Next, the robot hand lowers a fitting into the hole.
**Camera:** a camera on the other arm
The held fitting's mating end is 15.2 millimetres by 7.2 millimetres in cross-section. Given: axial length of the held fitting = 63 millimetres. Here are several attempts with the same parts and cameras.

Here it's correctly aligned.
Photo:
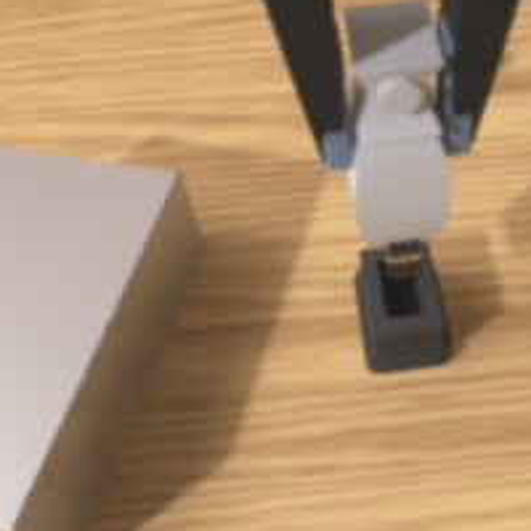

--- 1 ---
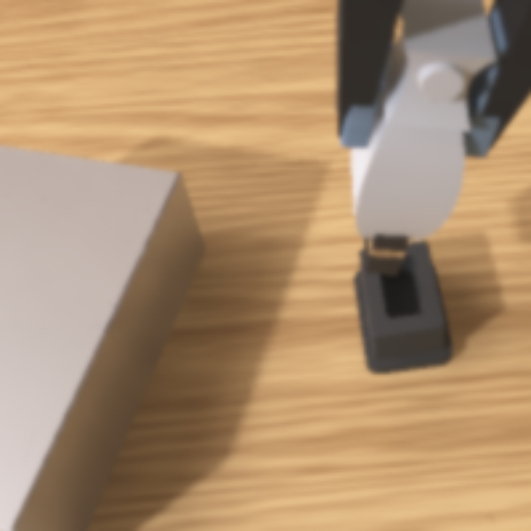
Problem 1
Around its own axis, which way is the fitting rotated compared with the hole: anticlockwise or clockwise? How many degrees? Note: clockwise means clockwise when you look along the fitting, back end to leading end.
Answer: clockwise, 4°
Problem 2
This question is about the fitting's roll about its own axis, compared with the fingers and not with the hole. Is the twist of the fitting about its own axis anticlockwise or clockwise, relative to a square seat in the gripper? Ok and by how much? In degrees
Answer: 0°
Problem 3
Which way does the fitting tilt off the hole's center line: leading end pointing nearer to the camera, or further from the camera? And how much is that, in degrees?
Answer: nearer, 1°

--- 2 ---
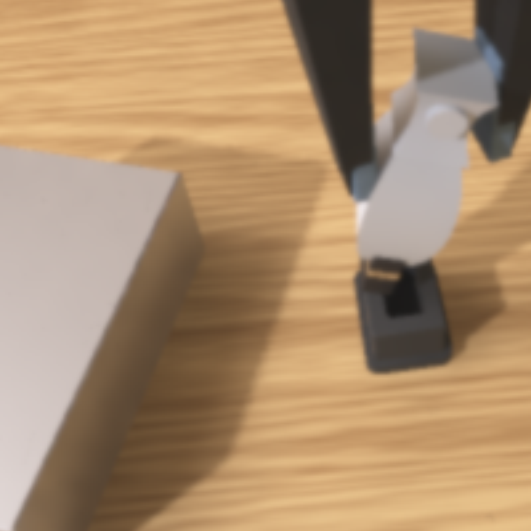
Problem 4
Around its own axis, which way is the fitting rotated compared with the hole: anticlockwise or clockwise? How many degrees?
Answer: clockwise, 8°
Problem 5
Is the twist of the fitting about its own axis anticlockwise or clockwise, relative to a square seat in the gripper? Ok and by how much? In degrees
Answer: clockwise, 20°
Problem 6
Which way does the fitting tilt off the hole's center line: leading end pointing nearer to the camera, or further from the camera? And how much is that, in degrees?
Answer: nearer, 2°

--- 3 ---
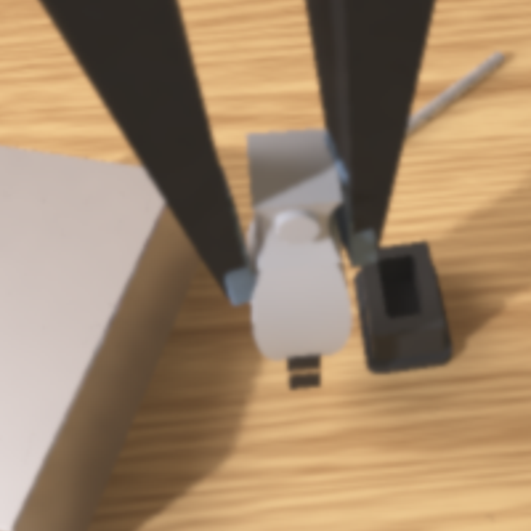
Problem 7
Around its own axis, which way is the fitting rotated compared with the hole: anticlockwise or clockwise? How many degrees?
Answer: 0°
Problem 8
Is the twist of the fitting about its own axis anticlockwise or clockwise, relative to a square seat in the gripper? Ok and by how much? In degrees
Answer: clockwise, 12°
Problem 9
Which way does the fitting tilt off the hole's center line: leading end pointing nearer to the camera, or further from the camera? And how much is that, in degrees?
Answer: nearer, 2°

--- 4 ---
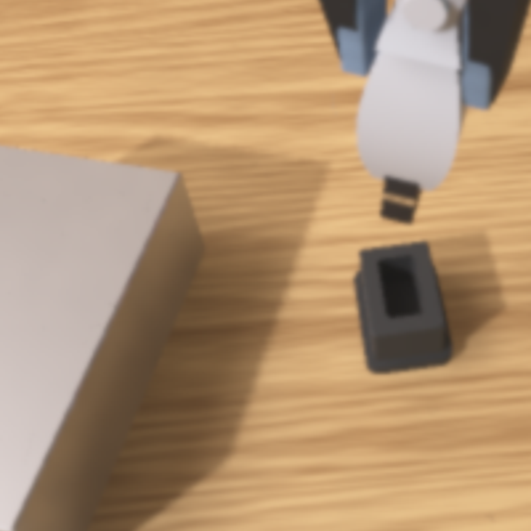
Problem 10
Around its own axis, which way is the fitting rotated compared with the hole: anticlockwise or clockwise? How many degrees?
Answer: clockwise, 22°
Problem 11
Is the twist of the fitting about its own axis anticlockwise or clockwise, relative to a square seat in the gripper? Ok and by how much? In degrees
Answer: anticlockwise, 10°
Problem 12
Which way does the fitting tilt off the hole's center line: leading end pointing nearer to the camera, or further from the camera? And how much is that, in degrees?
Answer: nearer, 1°

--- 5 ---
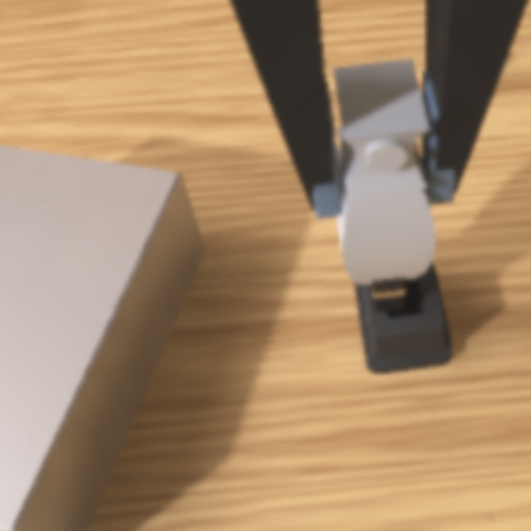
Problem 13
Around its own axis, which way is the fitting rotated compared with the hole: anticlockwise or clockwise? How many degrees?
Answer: 0°
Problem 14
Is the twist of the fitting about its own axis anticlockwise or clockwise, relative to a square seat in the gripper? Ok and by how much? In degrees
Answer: 0°
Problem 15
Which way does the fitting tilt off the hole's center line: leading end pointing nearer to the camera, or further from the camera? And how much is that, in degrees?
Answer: further, 2°

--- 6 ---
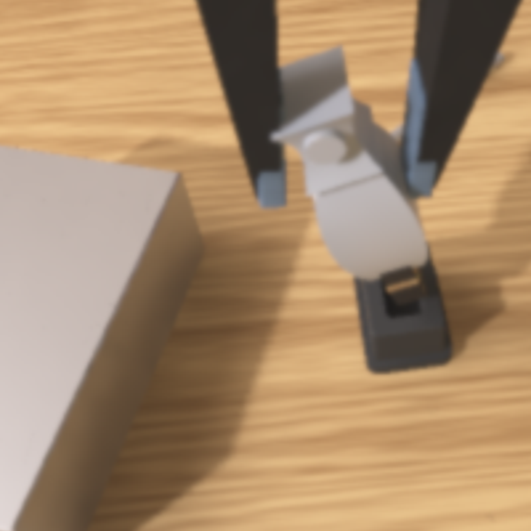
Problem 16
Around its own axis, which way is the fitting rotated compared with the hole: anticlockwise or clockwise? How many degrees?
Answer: 0°
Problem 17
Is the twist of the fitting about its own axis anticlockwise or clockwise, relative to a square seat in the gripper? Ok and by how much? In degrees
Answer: 0°
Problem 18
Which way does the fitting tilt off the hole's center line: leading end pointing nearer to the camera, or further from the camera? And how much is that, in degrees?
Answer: further, 1°
